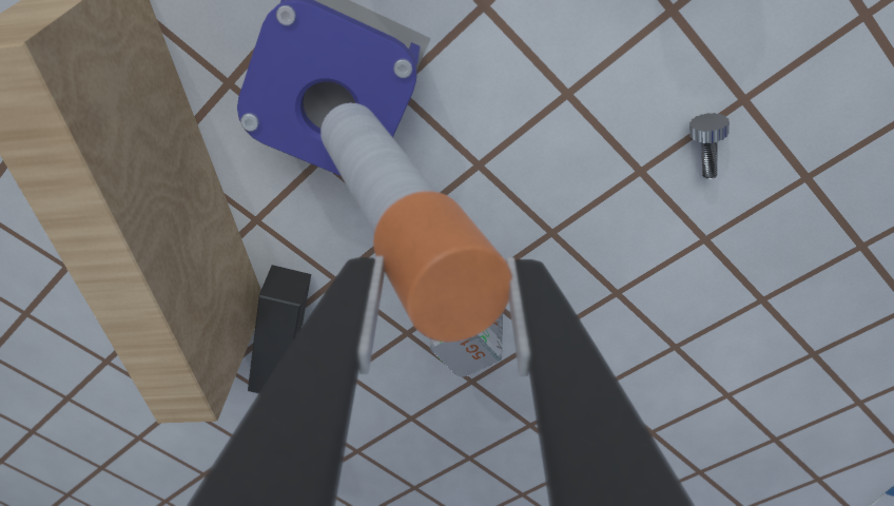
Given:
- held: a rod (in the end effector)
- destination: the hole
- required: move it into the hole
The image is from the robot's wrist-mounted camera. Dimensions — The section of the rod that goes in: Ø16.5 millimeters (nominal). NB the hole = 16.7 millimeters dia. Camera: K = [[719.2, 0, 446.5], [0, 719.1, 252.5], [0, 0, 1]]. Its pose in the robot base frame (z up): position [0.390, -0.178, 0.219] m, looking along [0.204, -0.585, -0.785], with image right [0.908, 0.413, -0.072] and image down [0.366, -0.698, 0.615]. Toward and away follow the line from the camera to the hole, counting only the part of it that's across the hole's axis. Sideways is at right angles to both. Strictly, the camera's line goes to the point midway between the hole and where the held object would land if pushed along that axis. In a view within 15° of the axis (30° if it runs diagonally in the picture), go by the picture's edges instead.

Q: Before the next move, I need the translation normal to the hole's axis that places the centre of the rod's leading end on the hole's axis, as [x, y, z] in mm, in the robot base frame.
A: [-7.5, -1.7, 0.3]
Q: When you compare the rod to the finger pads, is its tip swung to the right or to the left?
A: Left
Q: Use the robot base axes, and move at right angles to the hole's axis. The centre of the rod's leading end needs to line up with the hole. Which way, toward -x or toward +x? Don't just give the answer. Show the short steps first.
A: Move to the right ≈ -7.5 mm, along [1.00, 0.00, 0.00]
Move further from the camera ≈ 1.7 mm, along [0.00, -0.99, 0.16]
x: -7.5 × 1.0 + 1.7 × 0.0 = -7.5 mm
=> -x
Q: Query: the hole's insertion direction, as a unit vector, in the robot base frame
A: [0.00, -0.16, -0.99]
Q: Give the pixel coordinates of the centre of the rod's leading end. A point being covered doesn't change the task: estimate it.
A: (348, 129)
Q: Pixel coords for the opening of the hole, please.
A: (328, 110)
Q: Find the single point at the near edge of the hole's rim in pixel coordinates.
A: (338, 85)
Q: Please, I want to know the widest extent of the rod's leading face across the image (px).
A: 48
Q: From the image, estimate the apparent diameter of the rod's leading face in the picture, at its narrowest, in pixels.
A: 45
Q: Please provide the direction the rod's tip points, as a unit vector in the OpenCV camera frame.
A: [-0.34, -0.47, 0.82]
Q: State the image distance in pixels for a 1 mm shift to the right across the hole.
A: 3.5
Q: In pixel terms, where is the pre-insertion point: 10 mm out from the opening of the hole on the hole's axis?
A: (322, 122)
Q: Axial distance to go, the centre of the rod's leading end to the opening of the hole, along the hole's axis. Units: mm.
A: 12.1 mm
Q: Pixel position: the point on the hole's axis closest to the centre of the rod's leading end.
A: (321, 124)
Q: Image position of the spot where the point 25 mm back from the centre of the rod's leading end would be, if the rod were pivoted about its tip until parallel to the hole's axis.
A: (336, 164)
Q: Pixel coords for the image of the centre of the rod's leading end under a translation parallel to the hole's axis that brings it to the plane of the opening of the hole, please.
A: (353, 115)
